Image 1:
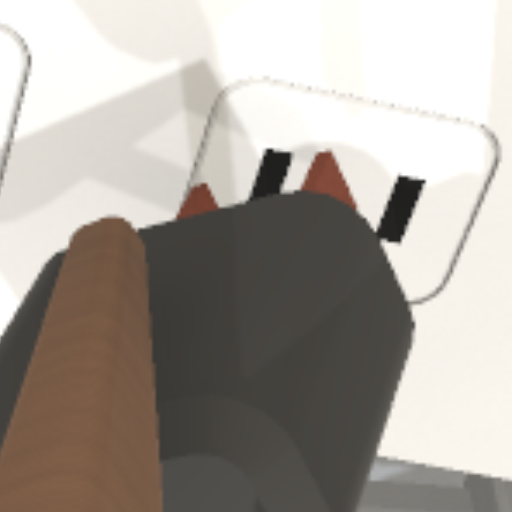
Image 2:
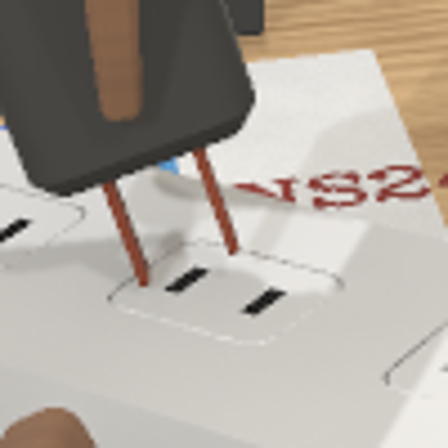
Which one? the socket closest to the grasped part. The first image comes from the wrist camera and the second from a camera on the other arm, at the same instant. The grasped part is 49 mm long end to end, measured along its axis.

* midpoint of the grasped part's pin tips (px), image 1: [275, 194]
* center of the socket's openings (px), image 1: [334, 196]
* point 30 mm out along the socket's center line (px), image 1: [366, 409]
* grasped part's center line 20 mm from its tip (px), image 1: [216, 319]
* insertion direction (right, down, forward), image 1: [0.00, -0.60, 0.80]
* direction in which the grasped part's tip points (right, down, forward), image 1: [0.31, -0.54, 0.78]
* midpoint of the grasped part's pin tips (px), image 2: [189, 263]
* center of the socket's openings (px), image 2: [225, 290]
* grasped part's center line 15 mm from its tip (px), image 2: [151, 161]
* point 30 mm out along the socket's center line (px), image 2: [209, 79]
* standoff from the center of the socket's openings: 2 mm
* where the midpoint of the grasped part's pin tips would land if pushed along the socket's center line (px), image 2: [191, 279]
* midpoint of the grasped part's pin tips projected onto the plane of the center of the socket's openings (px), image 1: [273, 180]

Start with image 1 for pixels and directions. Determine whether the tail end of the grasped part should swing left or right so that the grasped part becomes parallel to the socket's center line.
right

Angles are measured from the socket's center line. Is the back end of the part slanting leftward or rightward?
It slants leftward.

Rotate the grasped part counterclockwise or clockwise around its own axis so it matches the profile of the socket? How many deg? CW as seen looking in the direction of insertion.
40.5° clockwise

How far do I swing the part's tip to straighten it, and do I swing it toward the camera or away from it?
4.9°, toward the camera

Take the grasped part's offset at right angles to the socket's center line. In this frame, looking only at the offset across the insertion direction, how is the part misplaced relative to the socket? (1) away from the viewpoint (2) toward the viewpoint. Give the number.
2

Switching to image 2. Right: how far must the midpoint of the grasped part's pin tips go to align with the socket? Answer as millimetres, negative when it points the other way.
4

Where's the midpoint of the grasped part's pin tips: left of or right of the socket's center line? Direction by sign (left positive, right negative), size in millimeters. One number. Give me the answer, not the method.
4
